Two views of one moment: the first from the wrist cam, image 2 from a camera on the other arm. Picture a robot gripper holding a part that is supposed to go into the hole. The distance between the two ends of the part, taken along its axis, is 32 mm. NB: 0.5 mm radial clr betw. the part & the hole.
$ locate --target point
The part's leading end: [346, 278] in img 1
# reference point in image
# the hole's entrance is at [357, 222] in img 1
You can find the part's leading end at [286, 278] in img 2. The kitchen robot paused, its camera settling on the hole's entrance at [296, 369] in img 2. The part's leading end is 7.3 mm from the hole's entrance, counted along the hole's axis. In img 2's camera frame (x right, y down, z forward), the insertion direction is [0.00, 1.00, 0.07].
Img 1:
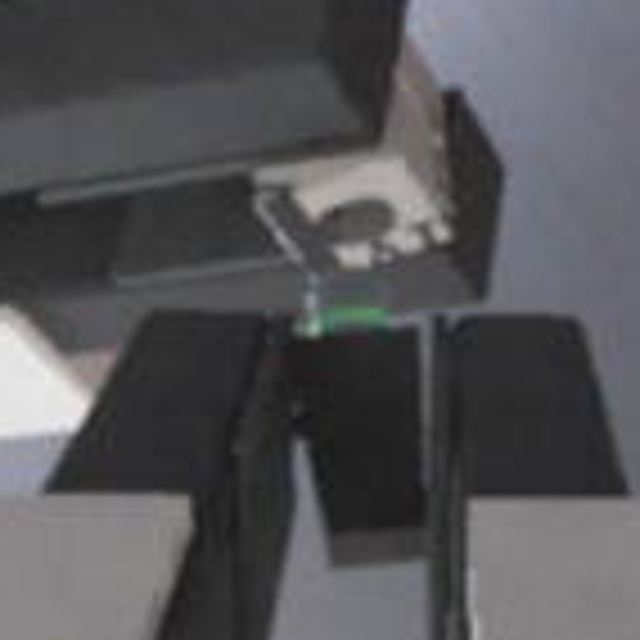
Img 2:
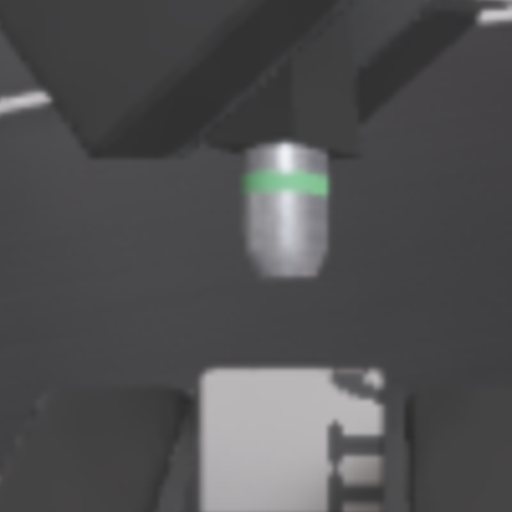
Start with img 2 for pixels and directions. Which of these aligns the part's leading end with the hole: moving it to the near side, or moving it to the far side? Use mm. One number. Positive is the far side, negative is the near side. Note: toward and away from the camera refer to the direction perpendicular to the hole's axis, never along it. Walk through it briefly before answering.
Img 2: tip at [286, 278], hole at [296, 369]
Img 1: tip at [346, 278], hole at [357, 222]
Let g be the gap along the axis, d the offset away from img 2's camera, and s the offset to the right in img 2
s ≈ -0.7 mm
In img 2 it looks 7.2 mm out along the axis: 1.0 g + 0.02 d = 7.2
In img 1 it looks -1.4 mm across the axis (right is positive): 0.91 d + 0.42 s = -1.4
Solving: g = 7.2 mm, d = -1.2 mm
Answer: +1.2

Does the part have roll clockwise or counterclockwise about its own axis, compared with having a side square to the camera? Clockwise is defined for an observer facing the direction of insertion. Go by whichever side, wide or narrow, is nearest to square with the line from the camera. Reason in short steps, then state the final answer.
Across its tip, its midline runs from [265, 279] to [308, 277]
Square to the camera, that would run from [262, 278] to [311, 277]
So it's rolled about 26° clockwise
Answer: Clockwise

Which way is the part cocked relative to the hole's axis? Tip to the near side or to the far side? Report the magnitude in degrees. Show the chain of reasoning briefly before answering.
If it were straight, the part would be seen about 91° from end-on
It's seen about 94° from end-on
Its rear end leans 94 - 91 = 3° to the far side, so its tip points to the near side
Answer: 3 deg to the near side

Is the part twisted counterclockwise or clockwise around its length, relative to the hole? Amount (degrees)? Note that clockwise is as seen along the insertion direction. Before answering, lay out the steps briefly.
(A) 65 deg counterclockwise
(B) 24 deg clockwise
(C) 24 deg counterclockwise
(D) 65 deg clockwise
Across its tip, its midline runs from [265, 279] to [308, 277]
Matched to the hole, that would run from [262, 278] to [311, 277]
So it's rolled about 24° clockwise
Answer: B

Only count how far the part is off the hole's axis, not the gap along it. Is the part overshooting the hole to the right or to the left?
left

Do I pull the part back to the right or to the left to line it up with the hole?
right

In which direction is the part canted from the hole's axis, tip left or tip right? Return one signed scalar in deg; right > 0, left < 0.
+1

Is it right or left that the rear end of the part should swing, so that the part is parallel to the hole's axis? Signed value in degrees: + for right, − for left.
+1
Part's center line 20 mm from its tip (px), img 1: [365, 439]
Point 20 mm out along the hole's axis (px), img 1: [367, 381]
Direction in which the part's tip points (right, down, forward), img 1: [-0.15, -0.78, 0.61]
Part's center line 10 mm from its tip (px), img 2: [285, 151]
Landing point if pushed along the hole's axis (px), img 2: [287, 370]
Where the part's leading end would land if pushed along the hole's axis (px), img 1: [343, 222]
